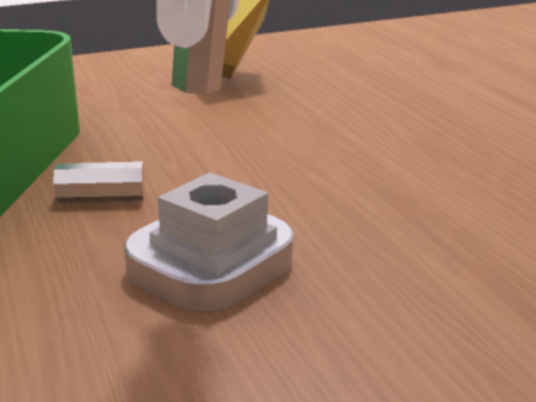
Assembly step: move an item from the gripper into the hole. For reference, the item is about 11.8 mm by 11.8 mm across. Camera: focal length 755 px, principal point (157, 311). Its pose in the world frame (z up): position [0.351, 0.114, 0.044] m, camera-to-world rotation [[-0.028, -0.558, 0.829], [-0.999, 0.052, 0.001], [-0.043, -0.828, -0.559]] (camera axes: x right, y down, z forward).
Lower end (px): (195, 82)
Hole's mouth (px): (213, 194)
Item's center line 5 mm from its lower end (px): (197, 62)
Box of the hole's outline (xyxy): [189, 184, 237, 205]
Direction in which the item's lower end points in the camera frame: [-0.05, 0.73, 0.68]
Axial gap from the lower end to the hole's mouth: 30.0 mm
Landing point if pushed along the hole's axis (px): (197, 195)
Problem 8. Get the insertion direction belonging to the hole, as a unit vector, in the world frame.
[0.00, 0.00, -1.00]
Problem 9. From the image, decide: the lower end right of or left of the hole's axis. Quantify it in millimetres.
4.1 mm left
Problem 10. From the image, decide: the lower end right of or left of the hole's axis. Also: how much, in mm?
4.1 mm left
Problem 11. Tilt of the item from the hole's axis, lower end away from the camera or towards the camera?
Away
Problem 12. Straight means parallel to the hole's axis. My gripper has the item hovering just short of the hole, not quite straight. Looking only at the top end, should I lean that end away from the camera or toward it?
Away from the camera.
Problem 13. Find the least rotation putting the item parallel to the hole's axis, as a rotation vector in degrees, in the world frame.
[-5, 9, 0]
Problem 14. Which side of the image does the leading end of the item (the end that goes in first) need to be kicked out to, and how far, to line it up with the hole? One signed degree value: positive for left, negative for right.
-6°
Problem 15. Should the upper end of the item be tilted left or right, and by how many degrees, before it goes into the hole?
Left, 6 degrees
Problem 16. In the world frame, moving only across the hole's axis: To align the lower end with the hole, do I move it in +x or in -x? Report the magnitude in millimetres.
0.1 mm +x
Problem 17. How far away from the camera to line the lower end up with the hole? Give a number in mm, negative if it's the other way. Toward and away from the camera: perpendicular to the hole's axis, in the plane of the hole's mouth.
0.4
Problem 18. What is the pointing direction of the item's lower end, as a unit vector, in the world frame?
[0.16, 0.09, -0.98]
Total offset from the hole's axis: 4.1 mm
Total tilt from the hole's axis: 10°
